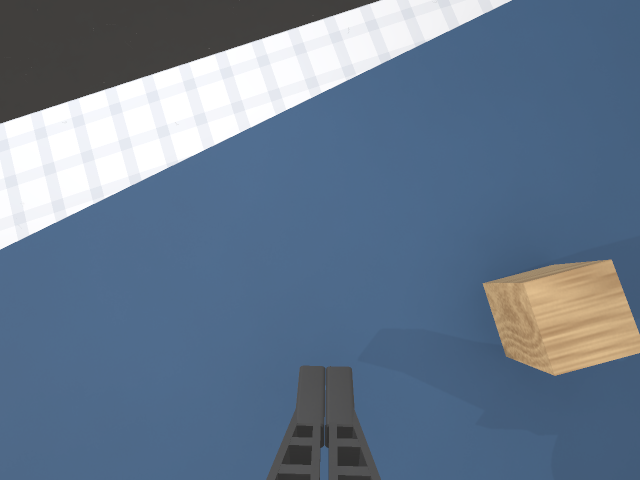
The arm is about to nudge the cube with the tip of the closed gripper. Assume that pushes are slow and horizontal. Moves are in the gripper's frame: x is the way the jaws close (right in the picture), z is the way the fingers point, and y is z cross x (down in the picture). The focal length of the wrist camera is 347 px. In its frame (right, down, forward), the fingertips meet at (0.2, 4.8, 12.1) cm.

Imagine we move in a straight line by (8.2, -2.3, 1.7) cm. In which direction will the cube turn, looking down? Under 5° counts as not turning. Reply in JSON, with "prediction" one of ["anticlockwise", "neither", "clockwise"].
{"prediction": "clockwise"}

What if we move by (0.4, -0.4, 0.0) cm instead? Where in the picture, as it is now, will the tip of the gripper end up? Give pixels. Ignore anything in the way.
(338, 369)

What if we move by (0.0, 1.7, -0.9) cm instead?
(324, 429)

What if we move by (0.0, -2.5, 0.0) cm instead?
(326, 324)

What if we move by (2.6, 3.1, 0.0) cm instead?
(391, 431)
